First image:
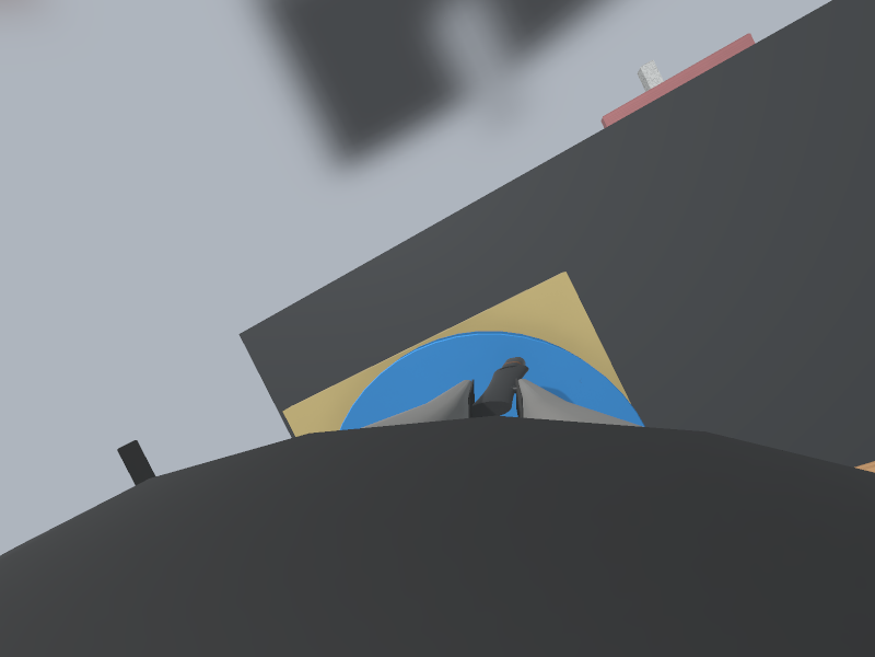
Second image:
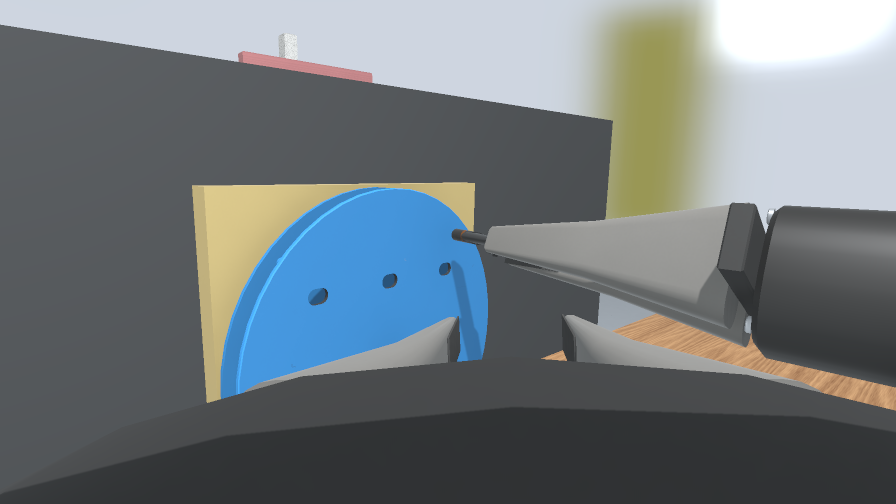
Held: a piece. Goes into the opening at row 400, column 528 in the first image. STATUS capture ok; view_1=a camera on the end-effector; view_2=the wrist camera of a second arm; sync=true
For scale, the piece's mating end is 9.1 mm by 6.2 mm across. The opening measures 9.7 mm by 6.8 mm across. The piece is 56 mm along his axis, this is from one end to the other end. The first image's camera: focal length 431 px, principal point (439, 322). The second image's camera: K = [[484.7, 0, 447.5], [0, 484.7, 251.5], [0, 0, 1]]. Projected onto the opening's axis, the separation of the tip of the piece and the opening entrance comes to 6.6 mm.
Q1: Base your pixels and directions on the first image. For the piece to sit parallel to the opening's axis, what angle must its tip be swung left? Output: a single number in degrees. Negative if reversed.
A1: 13
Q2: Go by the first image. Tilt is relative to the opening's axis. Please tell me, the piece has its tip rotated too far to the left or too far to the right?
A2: Too far to the right.
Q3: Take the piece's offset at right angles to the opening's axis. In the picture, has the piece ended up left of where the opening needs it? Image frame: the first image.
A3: Yes
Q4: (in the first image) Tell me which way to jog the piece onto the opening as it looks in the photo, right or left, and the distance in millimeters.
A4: Right, 6.5 millimeters
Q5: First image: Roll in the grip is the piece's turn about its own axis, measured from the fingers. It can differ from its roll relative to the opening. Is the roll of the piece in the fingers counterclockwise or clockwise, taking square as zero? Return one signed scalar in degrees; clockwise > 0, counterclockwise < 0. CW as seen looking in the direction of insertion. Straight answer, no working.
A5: -13
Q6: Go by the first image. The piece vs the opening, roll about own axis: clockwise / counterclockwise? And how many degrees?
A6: clockwise, 12°
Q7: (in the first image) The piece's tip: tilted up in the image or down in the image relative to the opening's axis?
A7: up
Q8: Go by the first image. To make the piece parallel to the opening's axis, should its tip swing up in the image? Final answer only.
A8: no
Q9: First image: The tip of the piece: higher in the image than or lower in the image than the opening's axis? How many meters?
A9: higher, 0.0178 m
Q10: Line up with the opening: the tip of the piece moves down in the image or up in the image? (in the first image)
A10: down
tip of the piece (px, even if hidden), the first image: (515, 364)
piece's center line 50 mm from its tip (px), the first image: (492, 403)
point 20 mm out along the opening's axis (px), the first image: (533, 412)
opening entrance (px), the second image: (445, 269)
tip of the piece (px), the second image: (458, 234)
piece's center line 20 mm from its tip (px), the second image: (482, 239)
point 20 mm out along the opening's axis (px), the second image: (474, 274)
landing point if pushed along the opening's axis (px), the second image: (448, 233)
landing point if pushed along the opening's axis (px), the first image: (514, 361)
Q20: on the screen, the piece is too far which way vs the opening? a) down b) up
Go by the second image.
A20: b
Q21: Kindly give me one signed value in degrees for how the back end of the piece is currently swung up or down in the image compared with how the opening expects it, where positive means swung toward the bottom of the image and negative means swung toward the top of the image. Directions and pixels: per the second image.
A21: +3°
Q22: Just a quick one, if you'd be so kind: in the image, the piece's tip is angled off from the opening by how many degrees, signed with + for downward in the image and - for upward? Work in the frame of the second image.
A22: -3°
